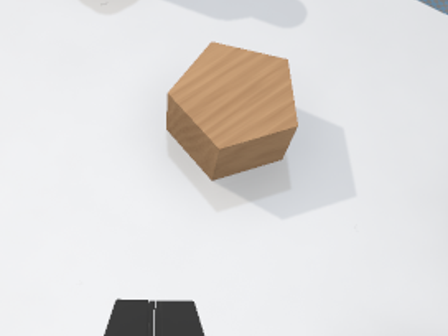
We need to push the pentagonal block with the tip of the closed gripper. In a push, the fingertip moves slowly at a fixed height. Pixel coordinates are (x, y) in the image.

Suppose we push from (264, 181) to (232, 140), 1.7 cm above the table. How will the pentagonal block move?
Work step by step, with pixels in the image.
In the image, it goes mostly up.
The center of mass is at (231, 111).
The push's line passes left of the center of mass.
Pushing up, left of the center of mass, turns it clockwise.
Answer: It slides, and turns clockwise by about 20° (seen from above).
